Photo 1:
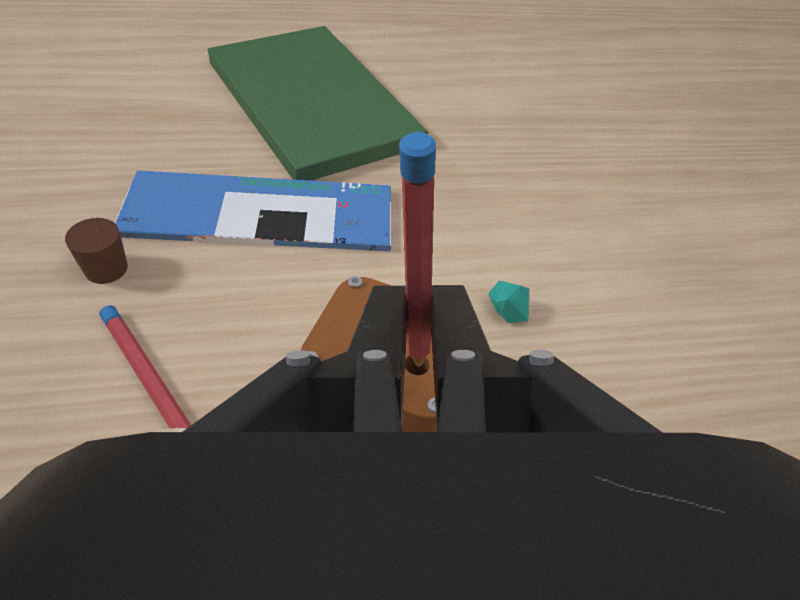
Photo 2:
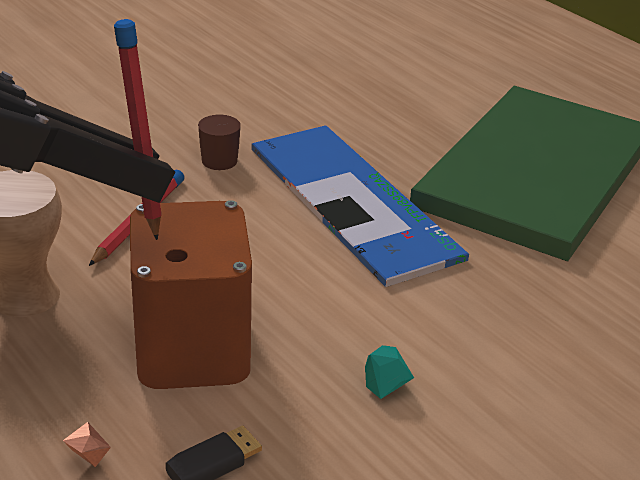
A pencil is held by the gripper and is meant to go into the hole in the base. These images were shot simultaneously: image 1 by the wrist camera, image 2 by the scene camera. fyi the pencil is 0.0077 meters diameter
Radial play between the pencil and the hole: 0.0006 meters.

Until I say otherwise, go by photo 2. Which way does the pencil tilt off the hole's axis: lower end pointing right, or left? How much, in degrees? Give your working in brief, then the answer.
Lower end at (156, 239)
50 mm back along its center line: (140, 128)
If it were straight, that would be at (151, 133)
The difference has a component of 11.7 px left
At about 2.63 px/mm, that's 11.7 / 2.63 = 4.4 mm
Its top leans asin(4.4 / 50) = 5° that way, so its lower end points right
Answer: Right, 5°

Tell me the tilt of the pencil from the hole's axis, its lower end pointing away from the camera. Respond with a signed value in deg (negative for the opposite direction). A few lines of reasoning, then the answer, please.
If it were straight, the pencil would be seen about 55° from end-on
It's seen about 60° from end-on
Its top leans 60 - 55 = 5° farther from the camera, so its lower end points closer to the camera
Answer: -5

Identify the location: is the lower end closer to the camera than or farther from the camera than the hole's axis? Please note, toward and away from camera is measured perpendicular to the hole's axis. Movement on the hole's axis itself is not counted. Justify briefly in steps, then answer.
Photo 2: lower end at (156, 239), hole at (176, 255)
Photo 1: lower end at (419, 367), hole at (417, 364)
Let g be the gap along the axis, d the offset away from photo 2's camera, and s the offset to the right in photo 2
s ≈ -7.9 mm
In photo 2 it looks 6.8 mm out along the axis: 0.81 g + 0.59 d + 0.01 s = 6.8
In photo 1 it looks 0.8 mm across the axis (right is positive): -0.98 d + 0.19 s = 0.8
Solving: g = 10.2 mm, d = -2.3 mm
Answer: Closer
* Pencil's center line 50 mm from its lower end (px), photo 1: (418, 271)
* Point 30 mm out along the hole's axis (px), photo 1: (427, 311)
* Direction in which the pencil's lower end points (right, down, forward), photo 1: [0.03, 0.60, 0.80]
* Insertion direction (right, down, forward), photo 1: [-0.09, 0.64, 0.77]
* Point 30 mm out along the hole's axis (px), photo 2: (174, 195)
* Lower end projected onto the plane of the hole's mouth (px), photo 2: (157, 259)
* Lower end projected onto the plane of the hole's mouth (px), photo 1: (415, 384)
